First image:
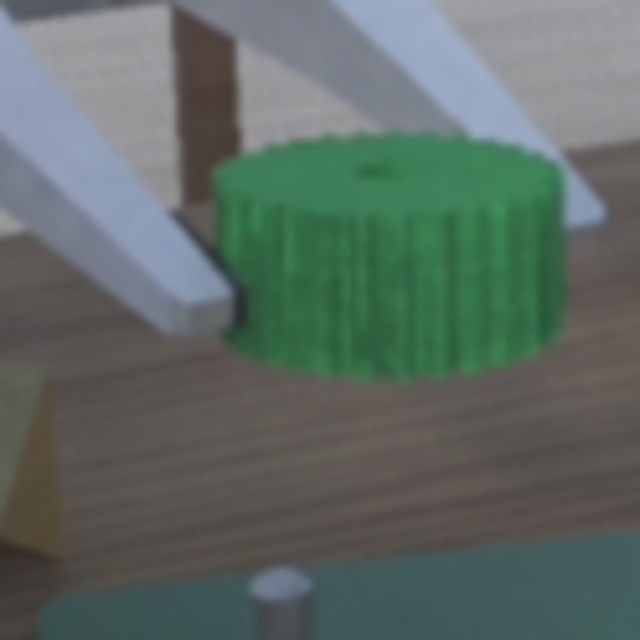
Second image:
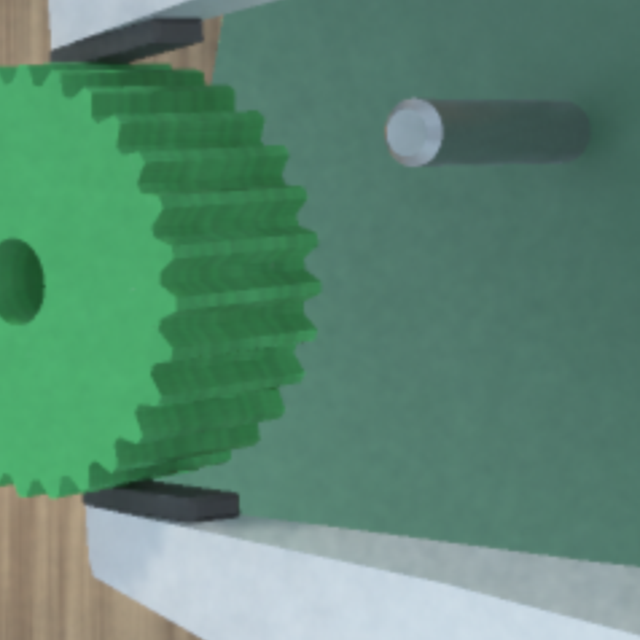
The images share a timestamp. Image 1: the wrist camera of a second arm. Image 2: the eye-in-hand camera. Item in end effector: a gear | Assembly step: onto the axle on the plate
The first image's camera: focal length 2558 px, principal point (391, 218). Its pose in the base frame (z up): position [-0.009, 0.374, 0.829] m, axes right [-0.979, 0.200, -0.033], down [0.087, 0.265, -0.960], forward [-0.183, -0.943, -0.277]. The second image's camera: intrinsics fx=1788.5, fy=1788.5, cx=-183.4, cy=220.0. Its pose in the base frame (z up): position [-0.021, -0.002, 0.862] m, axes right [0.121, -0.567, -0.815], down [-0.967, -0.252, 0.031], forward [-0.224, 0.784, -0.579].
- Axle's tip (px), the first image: (280, 577)
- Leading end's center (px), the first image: (390, 324)
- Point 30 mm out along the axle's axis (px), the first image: (267, 329)
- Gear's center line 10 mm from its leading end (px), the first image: (389, 238)
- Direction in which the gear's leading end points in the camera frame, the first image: [0.01, 0.96, 0.27]
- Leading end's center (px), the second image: (156, 267)
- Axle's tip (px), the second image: (406, 132)
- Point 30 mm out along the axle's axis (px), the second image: (200, 133)
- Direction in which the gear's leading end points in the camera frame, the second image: [0.81, -0.06, 0.58]
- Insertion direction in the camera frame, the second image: [0.81, -0.03, 0.58]
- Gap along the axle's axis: 30 mm
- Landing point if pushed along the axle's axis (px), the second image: (361, 254)
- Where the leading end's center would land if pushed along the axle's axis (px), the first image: (399, 572)

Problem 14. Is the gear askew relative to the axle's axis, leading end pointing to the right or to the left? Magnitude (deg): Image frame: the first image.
1.2° left

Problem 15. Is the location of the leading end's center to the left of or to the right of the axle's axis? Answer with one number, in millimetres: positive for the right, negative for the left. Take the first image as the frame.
+14
